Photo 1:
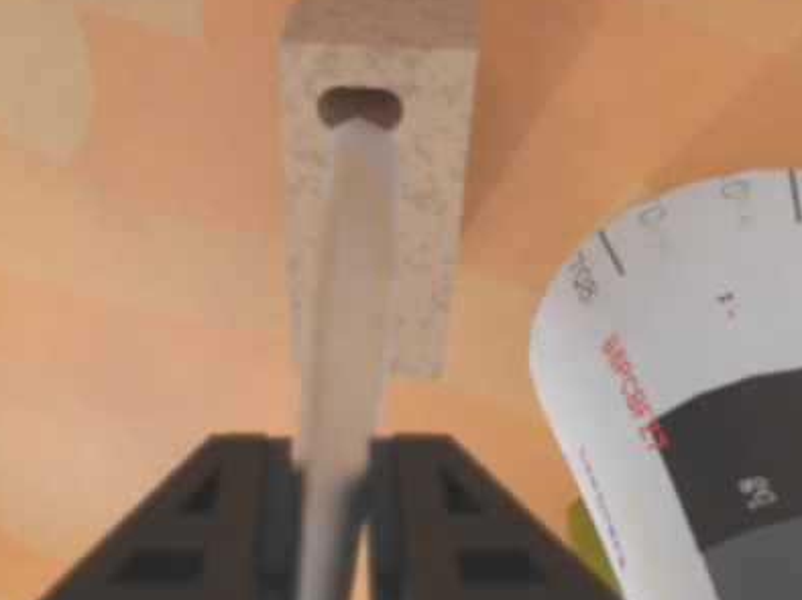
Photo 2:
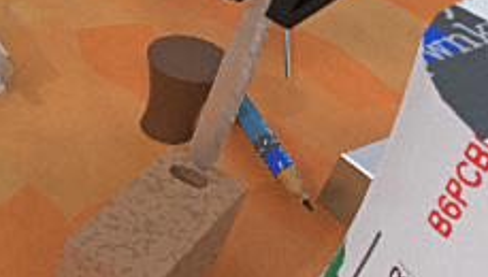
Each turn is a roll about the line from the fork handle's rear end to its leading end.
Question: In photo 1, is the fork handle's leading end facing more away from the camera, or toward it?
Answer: away
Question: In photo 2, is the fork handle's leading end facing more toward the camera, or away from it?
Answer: away
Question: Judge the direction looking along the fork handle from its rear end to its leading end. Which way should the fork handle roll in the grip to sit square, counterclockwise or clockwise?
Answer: counterclockwise
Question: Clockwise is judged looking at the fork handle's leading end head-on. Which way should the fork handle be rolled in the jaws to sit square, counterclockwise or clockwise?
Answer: clockwise
